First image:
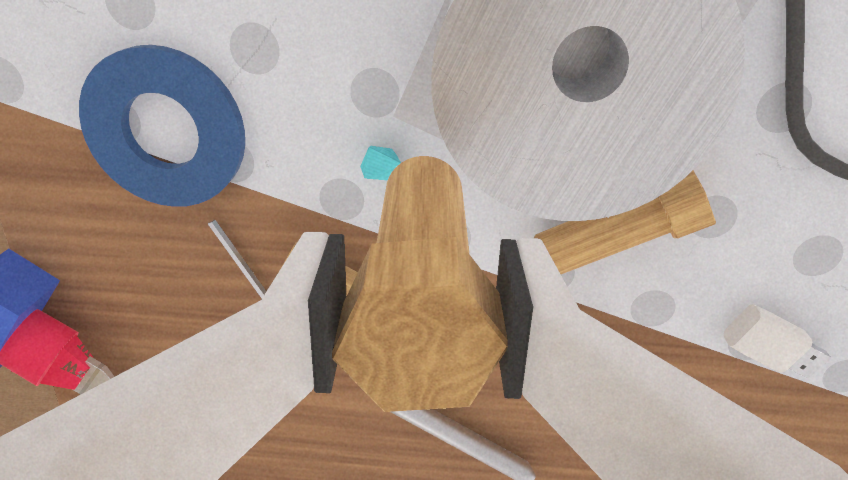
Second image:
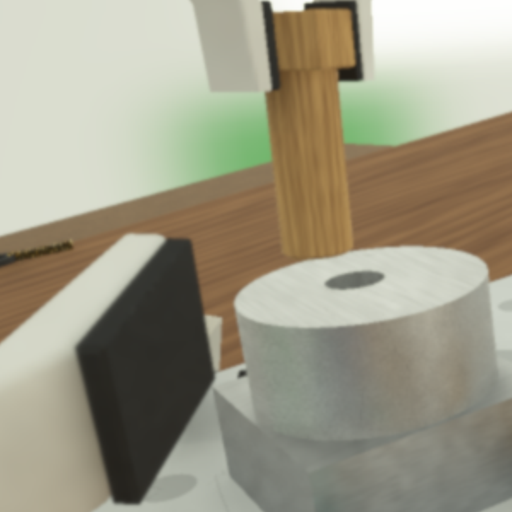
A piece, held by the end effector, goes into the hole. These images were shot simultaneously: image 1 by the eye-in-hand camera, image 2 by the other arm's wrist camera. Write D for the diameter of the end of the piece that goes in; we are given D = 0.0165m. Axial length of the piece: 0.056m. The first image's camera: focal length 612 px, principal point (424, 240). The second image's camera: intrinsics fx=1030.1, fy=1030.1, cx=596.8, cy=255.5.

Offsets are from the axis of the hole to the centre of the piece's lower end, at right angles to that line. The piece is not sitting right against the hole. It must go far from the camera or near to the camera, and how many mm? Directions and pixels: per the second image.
Far from the camera, by 41.6 mm.

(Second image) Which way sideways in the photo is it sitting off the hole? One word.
left

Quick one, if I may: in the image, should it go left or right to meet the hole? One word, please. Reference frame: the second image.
right

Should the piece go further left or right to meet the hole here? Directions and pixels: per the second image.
right

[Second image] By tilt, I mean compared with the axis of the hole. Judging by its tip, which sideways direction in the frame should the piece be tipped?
Right

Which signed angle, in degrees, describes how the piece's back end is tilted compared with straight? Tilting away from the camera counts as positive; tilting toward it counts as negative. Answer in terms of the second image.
+3°
